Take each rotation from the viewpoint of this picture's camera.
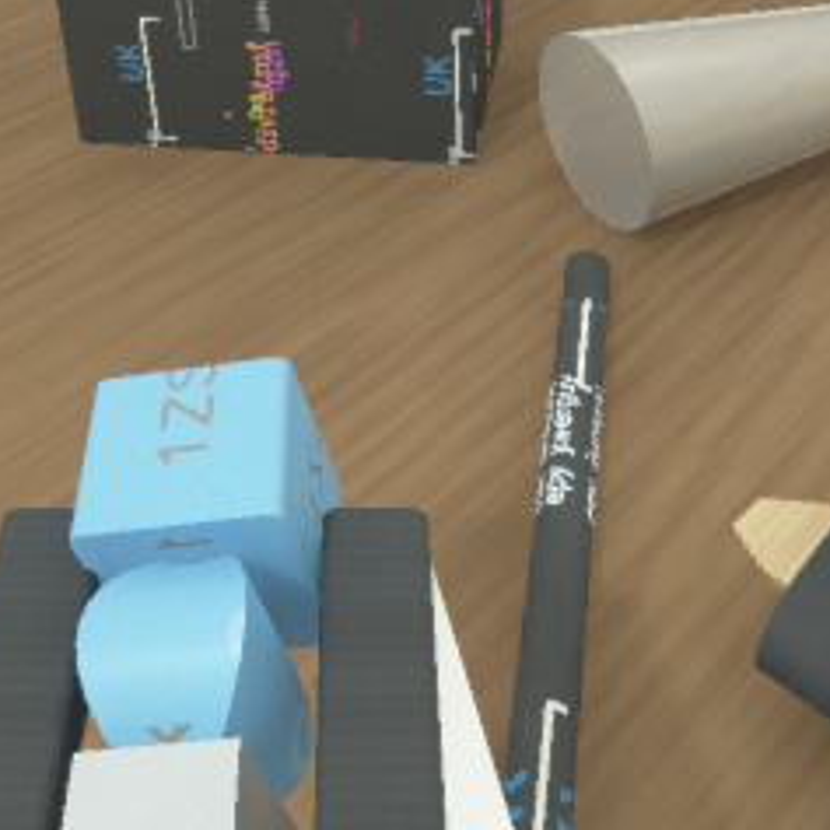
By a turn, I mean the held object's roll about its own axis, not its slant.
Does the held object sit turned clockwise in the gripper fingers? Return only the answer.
no
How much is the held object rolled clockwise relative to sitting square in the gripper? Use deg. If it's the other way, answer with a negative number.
-12
